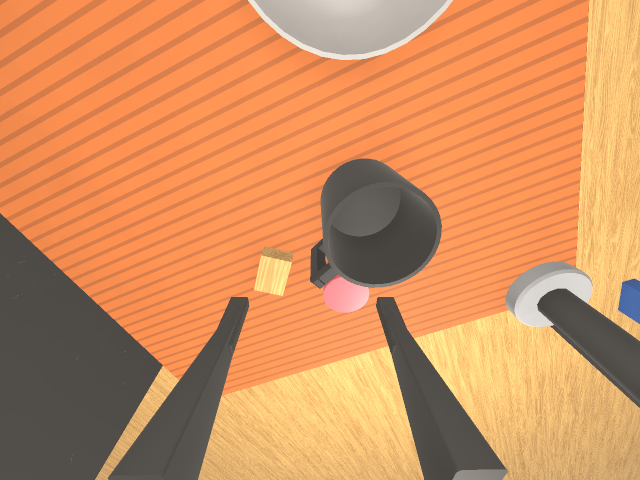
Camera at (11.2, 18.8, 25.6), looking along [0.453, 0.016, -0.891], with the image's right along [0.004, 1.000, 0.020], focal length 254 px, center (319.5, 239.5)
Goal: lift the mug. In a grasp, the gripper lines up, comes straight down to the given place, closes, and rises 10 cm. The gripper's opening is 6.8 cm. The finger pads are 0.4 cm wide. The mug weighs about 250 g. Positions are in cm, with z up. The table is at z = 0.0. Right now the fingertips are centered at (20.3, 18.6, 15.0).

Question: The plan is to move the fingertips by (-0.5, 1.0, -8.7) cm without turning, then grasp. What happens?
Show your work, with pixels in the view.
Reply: Open fingertips: (285, 226) and (366, 226)
Their height above the table: 6.3 cm
Way in: clear.
The fingers overlap it by 2.9 cm from their tips.
Width at the pads: 0.3 cm
Once gripped, the pads press on it head-on.
Weight: about 250 g
Center of mass: (363, 218), 3.7 cm horizontally from the middle of where it's gripped
The pads can hold that.
Answer: It's held firmly, and lifts cleanly.
